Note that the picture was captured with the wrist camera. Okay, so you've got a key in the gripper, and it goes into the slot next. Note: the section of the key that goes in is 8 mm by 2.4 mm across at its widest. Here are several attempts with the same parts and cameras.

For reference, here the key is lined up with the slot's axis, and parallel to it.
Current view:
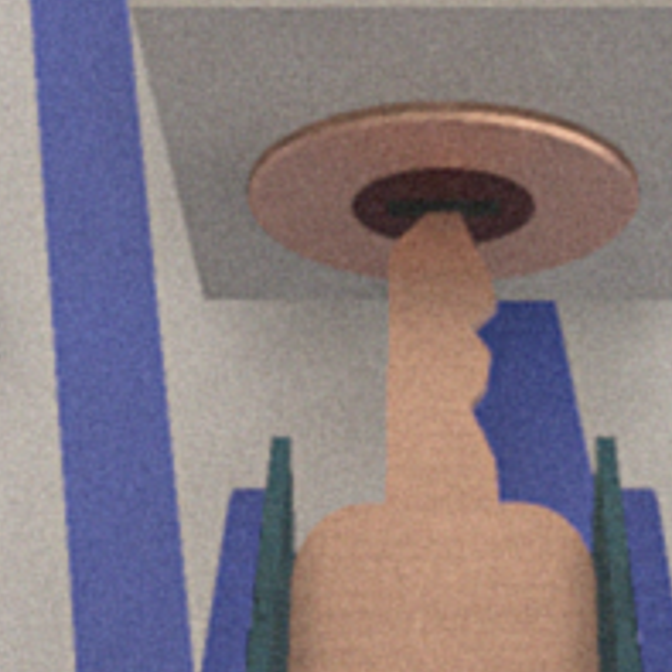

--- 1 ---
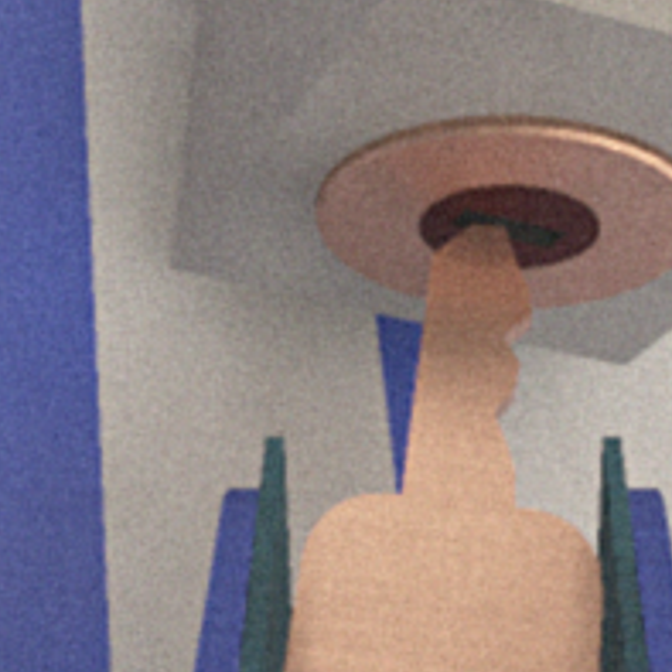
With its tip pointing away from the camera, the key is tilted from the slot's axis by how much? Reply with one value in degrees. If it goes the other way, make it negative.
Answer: 2
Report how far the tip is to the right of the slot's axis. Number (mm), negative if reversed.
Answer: -2
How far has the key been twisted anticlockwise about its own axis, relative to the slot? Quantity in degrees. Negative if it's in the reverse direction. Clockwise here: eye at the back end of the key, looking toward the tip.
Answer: 24
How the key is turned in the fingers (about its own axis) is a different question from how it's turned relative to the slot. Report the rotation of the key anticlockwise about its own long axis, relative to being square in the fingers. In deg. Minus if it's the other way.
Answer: 0
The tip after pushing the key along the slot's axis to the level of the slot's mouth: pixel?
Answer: (488, 229)
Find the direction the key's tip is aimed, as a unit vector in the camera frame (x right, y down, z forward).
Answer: [0.11, -0.78, 0.61]

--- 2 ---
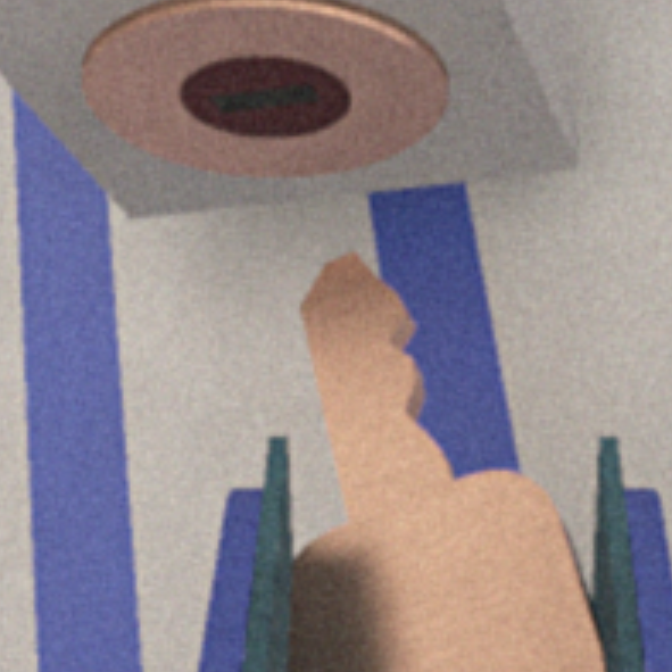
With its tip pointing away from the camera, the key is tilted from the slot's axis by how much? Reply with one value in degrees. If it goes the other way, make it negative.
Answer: 14
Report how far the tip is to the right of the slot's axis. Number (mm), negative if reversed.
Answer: 7
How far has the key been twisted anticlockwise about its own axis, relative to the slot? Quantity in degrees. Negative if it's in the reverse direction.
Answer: 2
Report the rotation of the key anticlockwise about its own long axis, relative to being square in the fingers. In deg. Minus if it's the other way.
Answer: 18
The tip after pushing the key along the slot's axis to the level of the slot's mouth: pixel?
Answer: (350, 103)
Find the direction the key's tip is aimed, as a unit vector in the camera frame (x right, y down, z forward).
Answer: [-0.23, -0.67, 0.71]

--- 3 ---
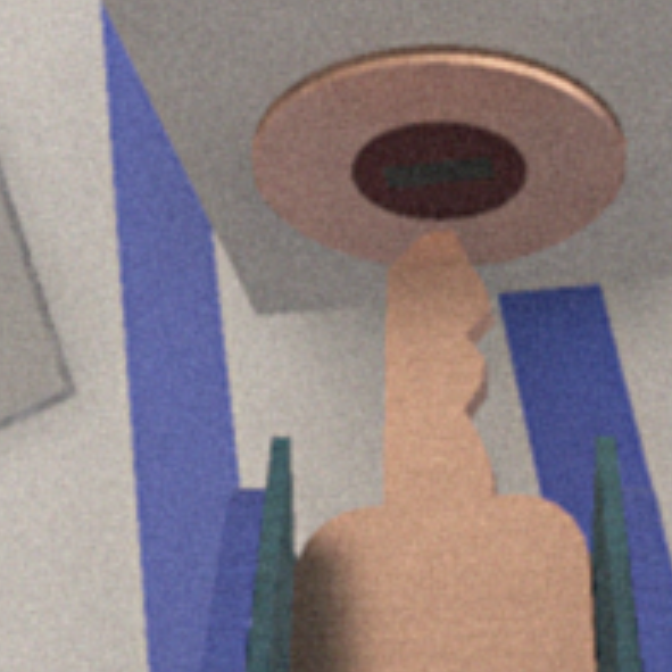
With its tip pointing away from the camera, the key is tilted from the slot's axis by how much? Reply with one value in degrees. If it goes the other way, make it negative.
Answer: 0
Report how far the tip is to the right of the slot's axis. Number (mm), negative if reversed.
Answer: 0
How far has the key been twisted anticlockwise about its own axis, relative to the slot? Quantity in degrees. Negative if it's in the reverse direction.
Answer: 0
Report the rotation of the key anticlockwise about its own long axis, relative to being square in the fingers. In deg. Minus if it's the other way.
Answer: 10
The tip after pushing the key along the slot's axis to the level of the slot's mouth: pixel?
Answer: (441, 171)
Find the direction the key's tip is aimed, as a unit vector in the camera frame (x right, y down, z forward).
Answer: [0.00, -0.75, 0.66]

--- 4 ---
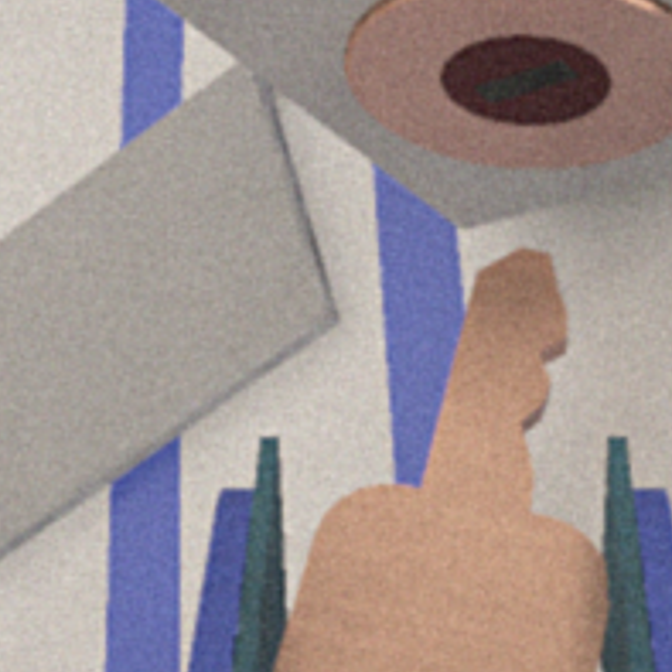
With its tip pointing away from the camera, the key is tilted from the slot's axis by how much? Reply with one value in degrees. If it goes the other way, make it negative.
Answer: 9
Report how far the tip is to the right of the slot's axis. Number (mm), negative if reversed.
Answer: 1
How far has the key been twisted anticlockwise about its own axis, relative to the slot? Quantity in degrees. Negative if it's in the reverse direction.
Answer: -34
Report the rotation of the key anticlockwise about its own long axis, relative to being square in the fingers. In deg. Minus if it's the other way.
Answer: -1
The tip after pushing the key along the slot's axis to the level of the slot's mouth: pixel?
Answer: (540, 90)
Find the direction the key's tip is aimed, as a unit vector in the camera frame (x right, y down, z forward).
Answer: [0.22, -0.69, 0.69]

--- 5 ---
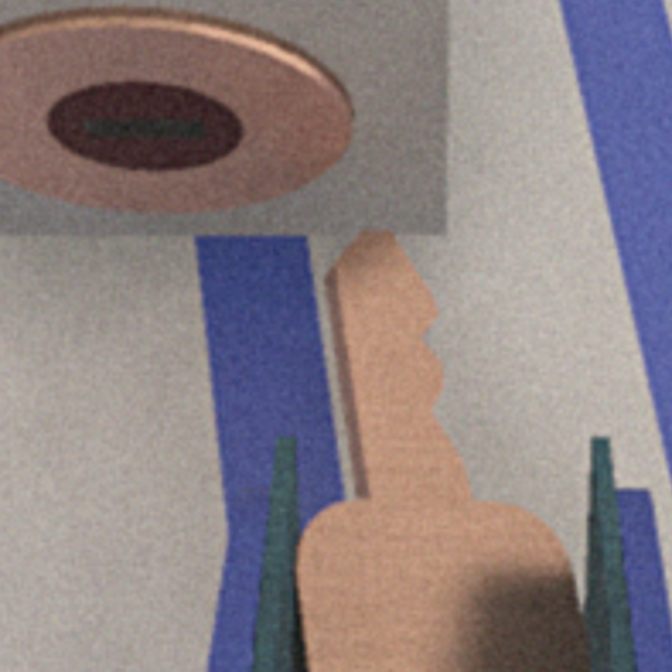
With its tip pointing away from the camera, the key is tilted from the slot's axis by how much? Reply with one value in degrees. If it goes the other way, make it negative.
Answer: 7
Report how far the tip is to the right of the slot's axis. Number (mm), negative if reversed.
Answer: 17
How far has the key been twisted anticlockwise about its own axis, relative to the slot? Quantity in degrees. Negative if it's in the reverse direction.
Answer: -23
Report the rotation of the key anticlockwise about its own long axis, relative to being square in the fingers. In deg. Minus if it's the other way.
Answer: -22
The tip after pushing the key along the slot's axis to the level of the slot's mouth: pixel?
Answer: (372, 211)
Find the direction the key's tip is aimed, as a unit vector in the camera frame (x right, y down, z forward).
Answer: [-0.17, -0.76, 0.62]

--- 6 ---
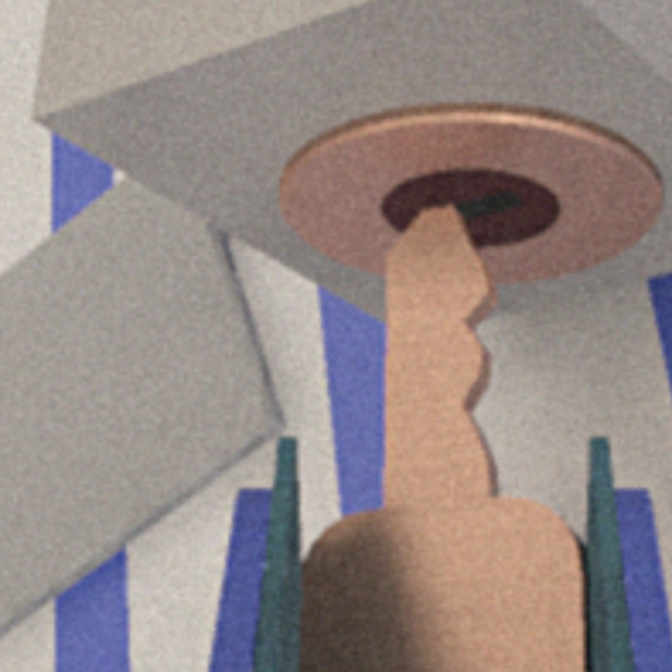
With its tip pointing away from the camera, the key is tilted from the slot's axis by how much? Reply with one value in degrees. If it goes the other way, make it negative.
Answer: -3
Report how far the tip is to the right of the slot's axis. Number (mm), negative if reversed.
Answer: -2
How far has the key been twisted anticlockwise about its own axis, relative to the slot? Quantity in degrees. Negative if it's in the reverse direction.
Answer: -14
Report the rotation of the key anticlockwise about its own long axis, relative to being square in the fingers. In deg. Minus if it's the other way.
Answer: 19
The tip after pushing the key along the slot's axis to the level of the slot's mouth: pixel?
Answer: (443, 188)
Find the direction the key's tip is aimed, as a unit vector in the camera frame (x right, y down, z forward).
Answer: [0.00, -0.86, 0.51]
